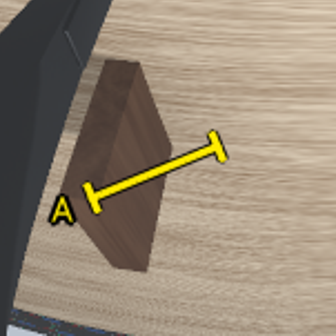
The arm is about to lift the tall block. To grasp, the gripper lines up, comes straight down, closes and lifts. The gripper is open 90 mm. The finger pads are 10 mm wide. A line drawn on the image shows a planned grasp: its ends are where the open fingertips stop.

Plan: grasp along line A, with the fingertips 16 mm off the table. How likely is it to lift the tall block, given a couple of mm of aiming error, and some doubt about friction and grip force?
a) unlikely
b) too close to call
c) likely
a
